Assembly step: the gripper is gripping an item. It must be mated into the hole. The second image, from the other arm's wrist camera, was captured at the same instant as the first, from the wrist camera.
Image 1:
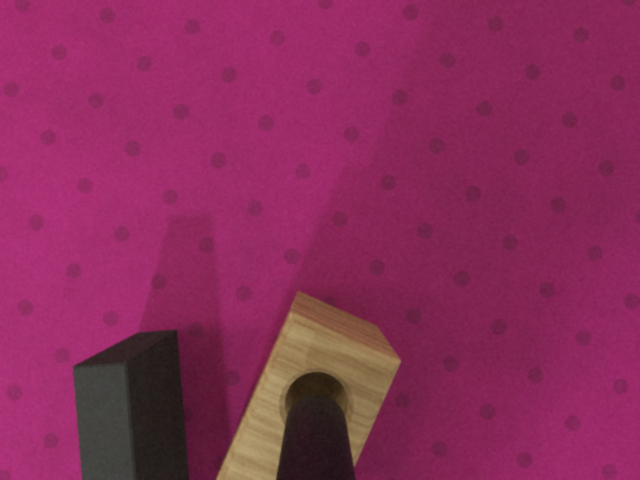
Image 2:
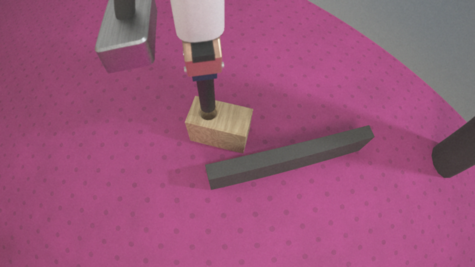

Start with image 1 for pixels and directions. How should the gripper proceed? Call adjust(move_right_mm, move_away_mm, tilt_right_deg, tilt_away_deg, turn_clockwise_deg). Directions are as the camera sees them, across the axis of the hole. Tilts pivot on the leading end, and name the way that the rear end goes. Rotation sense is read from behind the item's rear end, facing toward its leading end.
adjust(0.1, -0.2, 0, 0, 0)
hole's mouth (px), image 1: (316, 405)
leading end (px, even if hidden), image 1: (315, 421)
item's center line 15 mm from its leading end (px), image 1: (315, 452)
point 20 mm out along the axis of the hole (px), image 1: (316, 441)
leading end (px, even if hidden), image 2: (208, 107)
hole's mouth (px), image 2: (208, 112)
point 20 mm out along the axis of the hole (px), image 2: (207, 101)
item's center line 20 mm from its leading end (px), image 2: (206, 96)
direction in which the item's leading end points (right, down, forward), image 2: [-0.04, 0.44, 0.90]
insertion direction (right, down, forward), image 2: [-0.04, 0.44, 0.90]
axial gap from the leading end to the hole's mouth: 9.5 mm
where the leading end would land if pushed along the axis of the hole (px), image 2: (208, 112)
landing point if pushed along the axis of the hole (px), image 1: (315, 406)
